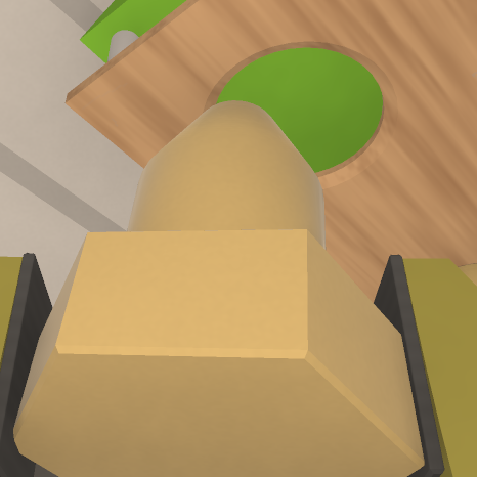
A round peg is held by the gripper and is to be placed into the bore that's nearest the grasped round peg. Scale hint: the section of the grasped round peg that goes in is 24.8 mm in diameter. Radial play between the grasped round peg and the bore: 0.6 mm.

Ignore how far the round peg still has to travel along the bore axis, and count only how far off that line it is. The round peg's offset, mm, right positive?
-9 mm
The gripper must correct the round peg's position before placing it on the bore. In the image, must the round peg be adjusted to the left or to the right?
To the right
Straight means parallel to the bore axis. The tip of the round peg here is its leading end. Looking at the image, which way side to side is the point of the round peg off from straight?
Right
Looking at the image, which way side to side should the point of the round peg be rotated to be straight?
Left
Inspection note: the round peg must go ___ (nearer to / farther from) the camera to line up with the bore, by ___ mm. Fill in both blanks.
Farther from, 3 mm
